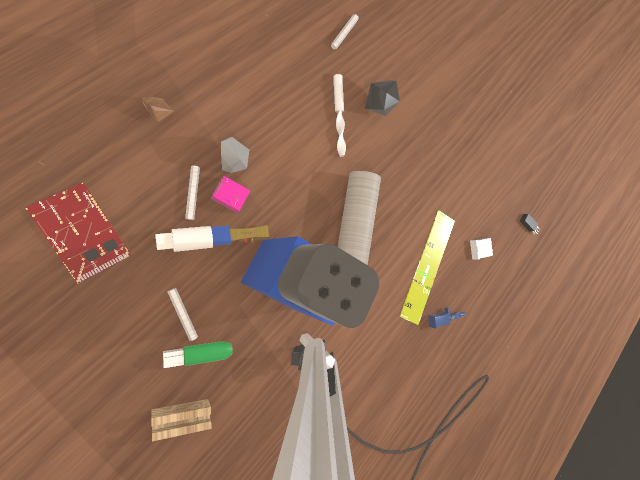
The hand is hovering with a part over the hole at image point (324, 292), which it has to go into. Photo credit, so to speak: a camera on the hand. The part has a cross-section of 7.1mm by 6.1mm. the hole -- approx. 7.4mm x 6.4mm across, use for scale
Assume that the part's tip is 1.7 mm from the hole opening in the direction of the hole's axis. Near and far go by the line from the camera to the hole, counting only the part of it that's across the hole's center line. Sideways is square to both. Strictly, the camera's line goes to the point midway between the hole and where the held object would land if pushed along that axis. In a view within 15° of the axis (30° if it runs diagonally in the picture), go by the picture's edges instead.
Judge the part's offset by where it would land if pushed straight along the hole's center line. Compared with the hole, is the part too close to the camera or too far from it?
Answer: Too close

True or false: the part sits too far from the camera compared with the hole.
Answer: False

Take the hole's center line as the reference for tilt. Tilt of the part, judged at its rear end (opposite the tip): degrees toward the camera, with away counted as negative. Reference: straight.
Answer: 7°

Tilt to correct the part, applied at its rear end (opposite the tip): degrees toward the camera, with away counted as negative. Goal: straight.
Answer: -7°

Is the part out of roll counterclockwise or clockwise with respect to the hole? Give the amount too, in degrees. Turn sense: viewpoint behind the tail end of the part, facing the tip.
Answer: 23 degrees clockwise

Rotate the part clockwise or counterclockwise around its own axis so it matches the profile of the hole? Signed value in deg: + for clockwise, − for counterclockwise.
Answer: -23

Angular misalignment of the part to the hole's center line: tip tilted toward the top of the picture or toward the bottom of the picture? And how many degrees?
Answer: 4 degrees up

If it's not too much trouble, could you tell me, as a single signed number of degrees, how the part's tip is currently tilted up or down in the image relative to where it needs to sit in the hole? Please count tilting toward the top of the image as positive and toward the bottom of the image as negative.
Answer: +4°

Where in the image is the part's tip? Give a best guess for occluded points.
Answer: (305, 338)

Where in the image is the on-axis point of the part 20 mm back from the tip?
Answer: (314, 348)

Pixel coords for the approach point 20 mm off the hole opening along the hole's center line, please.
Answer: (339, 295)

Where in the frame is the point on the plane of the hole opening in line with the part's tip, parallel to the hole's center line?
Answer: (304, 338)

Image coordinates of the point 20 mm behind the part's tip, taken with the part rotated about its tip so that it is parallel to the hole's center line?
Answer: (319, 347)

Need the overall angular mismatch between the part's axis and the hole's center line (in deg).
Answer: 8
